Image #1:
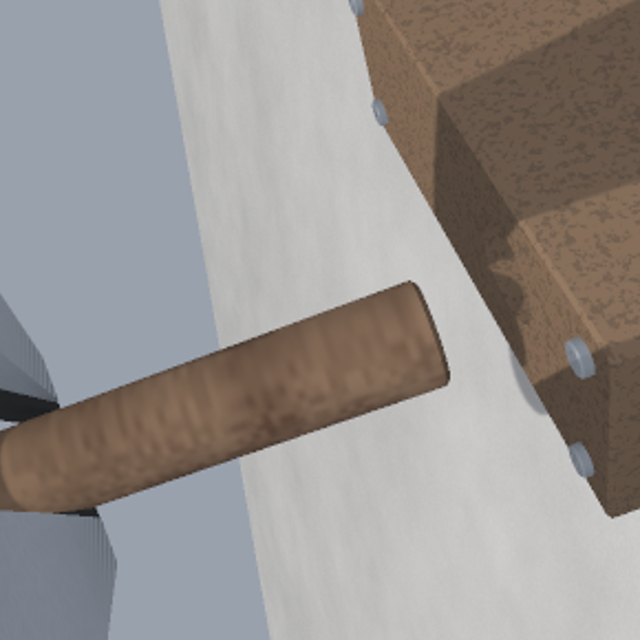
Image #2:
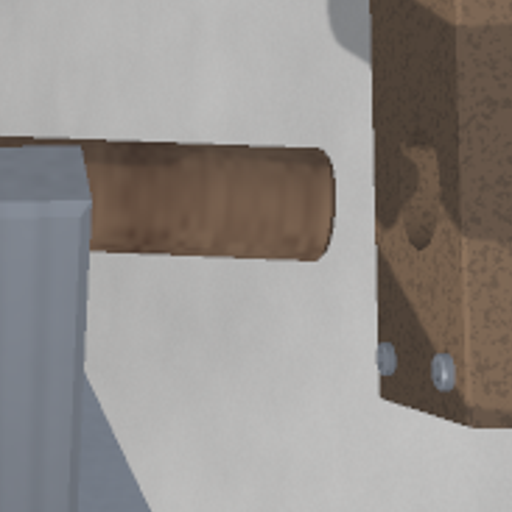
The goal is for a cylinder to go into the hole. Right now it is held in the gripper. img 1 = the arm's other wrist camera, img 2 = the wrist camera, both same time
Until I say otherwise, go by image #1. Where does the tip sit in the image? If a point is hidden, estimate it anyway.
(432, 331)
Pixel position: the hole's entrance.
(504, 268)
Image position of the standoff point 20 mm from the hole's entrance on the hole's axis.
(343, 333)
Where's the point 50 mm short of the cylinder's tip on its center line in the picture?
(60, 464)
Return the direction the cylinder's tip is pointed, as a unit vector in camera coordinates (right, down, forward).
[0.93, -0.33, -0.19]
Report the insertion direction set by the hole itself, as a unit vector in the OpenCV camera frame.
[0.92, -0.36, -0.15]
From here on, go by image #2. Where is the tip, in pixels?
(322, 205)
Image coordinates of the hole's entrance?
(418, 189)
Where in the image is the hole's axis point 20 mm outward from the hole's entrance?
(244, 191)
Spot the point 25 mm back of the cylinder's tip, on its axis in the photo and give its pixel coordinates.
(111, 196)
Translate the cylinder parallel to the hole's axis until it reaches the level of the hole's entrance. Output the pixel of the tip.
(407, 204)
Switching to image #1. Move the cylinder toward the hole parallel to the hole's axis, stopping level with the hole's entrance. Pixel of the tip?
(512, 300)
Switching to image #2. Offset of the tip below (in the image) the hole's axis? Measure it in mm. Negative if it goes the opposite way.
1.7
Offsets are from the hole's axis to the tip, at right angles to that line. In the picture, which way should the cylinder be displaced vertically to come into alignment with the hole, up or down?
Up
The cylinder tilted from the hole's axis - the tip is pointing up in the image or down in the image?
Down
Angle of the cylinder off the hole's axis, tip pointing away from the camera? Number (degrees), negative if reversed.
-0.8
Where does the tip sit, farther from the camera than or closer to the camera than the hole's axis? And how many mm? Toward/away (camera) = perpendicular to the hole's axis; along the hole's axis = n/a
Farther, 4.1 mm
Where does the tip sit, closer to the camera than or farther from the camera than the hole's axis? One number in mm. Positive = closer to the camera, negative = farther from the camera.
-4.1
